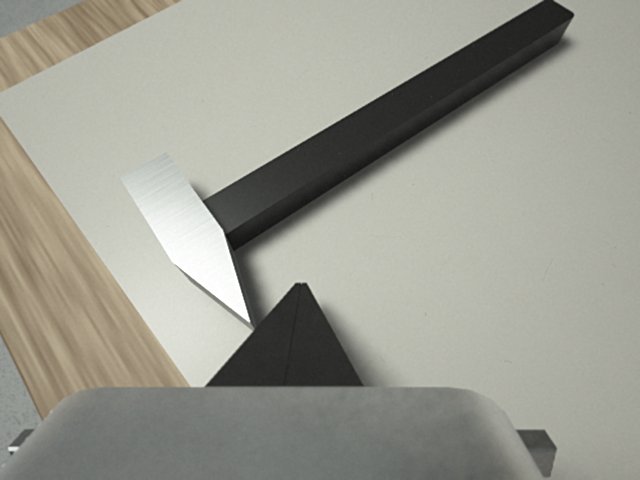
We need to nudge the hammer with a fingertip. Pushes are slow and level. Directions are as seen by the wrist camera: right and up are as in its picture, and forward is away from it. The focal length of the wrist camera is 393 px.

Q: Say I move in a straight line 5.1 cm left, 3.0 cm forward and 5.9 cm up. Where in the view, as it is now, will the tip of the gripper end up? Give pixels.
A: (200, 162)

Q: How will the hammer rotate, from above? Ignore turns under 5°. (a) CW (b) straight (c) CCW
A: c

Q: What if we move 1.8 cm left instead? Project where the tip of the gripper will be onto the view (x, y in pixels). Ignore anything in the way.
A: (258, 291)
